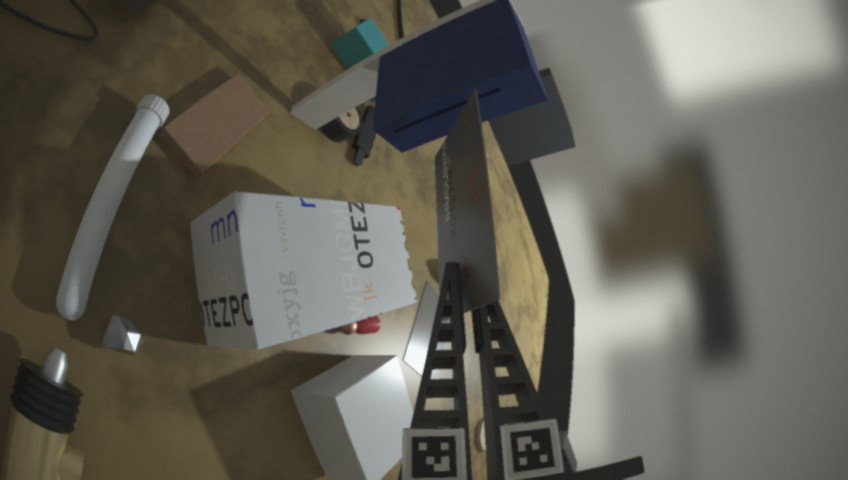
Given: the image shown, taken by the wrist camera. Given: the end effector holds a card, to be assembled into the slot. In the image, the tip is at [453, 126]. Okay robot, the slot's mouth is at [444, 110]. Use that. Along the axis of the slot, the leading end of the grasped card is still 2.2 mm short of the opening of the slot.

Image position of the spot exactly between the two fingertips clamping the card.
[463, 266]

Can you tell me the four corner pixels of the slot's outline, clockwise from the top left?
[392, 130], [499, 87], [501, 91], [396, 133]

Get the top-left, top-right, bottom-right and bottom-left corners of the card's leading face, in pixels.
[473, 90], [475, 91], [436, 155], [435, 155]

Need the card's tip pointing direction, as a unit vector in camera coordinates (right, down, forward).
[-0.02, -0.94, 0.35]

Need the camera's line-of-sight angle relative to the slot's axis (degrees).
48°

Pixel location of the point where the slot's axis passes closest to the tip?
[444, 114]

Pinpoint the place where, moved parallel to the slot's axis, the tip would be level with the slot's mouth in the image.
[452, 123]

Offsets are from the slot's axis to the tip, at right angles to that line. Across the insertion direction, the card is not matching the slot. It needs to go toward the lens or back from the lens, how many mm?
Toward the lens, 9.4 mm.

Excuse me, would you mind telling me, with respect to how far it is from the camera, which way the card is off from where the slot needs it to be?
Too far from the camera

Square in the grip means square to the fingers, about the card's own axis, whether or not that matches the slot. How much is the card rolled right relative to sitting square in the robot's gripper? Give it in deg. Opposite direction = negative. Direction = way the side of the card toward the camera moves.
15

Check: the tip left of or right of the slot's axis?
right

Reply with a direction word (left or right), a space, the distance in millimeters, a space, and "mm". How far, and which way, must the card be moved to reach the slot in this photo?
left 3.6 mm

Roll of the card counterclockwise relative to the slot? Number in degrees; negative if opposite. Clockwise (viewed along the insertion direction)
41

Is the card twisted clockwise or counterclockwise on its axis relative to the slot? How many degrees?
counterclockwise, 41°

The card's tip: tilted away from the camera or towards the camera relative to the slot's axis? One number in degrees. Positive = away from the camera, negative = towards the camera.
0

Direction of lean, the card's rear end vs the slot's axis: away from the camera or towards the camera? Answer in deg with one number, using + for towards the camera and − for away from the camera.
0
